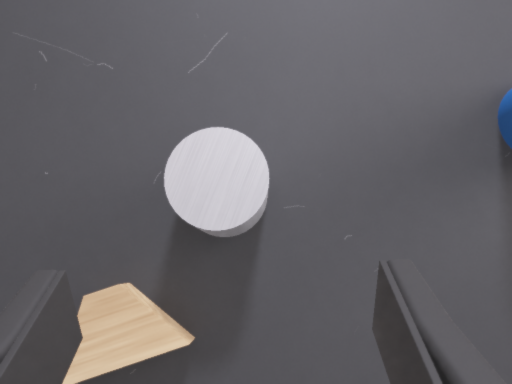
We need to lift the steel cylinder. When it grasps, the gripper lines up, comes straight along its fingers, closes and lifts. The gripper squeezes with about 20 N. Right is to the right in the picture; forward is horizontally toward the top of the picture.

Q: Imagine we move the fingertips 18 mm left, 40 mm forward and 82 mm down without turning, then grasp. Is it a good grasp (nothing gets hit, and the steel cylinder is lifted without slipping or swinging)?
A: Yes
